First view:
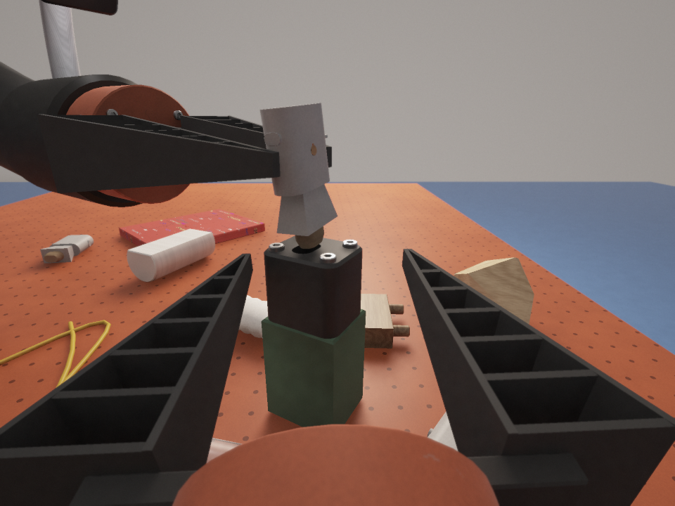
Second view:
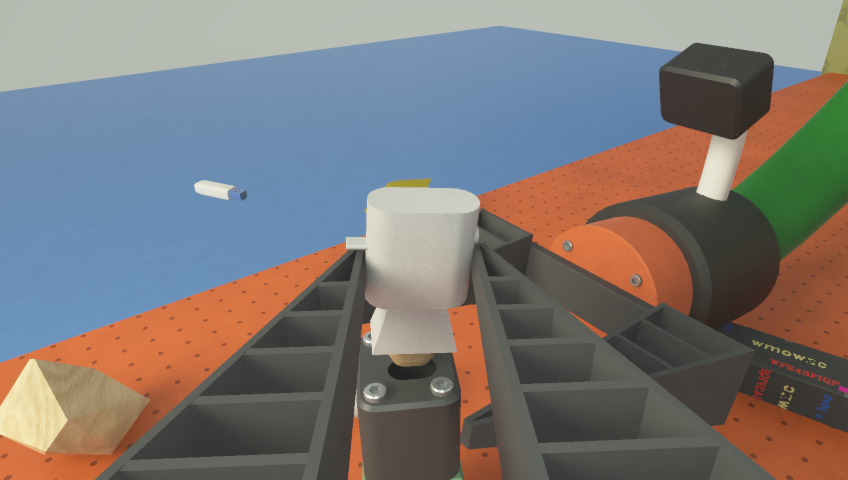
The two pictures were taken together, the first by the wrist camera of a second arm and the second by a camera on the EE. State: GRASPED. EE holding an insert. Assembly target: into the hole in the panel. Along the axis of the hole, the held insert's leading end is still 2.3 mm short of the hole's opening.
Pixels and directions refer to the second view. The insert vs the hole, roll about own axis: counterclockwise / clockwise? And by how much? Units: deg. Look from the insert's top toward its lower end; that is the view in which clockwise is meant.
counterclockwise, 1°

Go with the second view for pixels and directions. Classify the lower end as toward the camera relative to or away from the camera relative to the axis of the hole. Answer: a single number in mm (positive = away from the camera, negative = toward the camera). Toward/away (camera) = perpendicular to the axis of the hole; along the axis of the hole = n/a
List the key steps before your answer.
The second view: lower end at [410, 357], hole at [412, 368]
The first view: lower end at [311, 243], hole at [306, 248]
Let g be the gap along the axis, d the offset away from the second view's camera, and s the offset to the right in the second view
s ≈ -0.3 mm
In the second view it looks 3.2 mm out along the axis: 0.76 g + 0.65 d = 3.2
In the first view it looks 1.7 mm out along the axis: 0.94 g - 0.2 d - 0.27 s = 1.7
Solving: g = 2.2 mm, d = 2.3 mm
Final answer: 2.3

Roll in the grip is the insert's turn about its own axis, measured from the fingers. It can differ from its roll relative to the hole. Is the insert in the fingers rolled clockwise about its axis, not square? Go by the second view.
no

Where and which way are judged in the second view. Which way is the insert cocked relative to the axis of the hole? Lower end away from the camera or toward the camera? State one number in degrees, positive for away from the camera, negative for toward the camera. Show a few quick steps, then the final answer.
Lower end at [410, 357]
50 mm back along its center line: [423, 211]
If it were straight, that would be at [404, 205]
The difference has a component of 5.8 px toward the camera
At about 1.64 px/mm, that's 5.8 / 1.64 = 3.5 mm
Its top leans asin(3.5 / 50) = 4° that way, so its lower end points away from the camera
Final answer: 4
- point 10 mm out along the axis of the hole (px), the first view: [306, 225]
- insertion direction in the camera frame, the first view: [-0.01, 0.94, 0.35]
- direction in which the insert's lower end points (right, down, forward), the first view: [0.10, 0.92, 0.39]
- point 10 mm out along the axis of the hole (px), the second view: [411, 341]
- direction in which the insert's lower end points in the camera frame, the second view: [-0.09, 0.84, 0.53]
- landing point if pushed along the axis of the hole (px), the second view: [411, 363]
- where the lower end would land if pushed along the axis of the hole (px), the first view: [311, 248]

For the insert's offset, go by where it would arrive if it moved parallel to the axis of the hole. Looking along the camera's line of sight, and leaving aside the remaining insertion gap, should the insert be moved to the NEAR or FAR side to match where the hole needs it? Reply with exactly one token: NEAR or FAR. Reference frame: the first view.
FAR

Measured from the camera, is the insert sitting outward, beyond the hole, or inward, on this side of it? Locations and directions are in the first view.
Inward

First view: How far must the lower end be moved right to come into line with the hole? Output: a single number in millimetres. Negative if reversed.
-2.0
